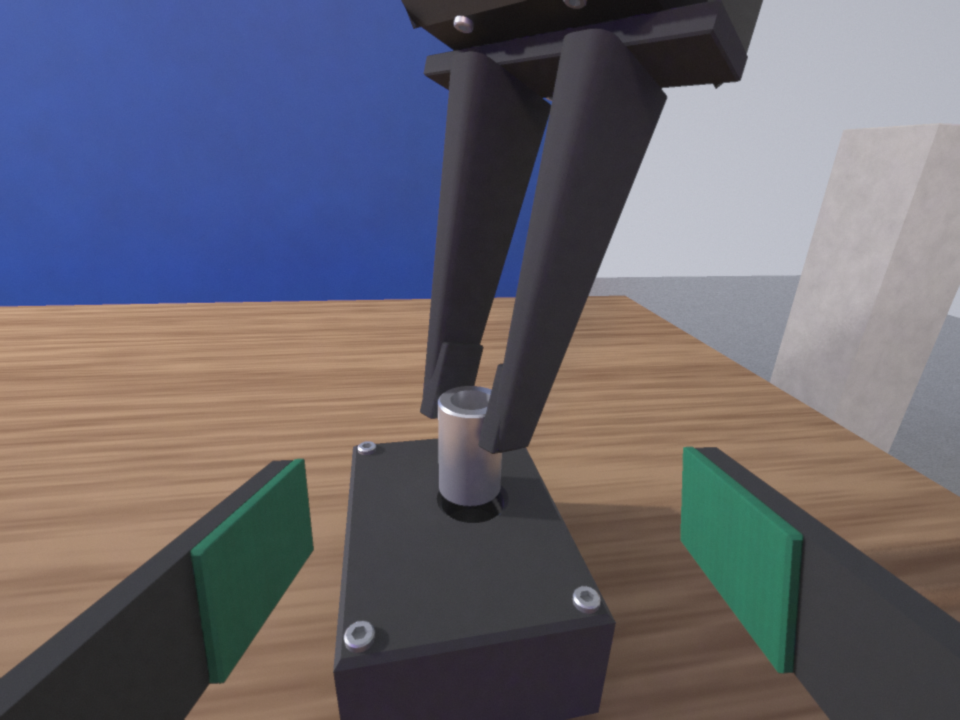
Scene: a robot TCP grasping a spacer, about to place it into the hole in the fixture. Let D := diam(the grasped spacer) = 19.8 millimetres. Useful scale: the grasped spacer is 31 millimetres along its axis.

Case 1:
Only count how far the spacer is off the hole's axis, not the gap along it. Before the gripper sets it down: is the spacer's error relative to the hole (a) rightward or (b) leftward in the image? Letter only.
b
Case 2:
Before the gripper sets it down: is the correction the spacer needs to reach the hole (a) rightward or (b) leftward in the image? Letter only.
a
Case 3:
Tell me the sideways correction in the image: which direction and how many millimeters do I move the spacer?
Right, 1.0 mm
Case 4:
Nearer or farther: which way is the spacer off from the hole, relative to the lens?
Farther
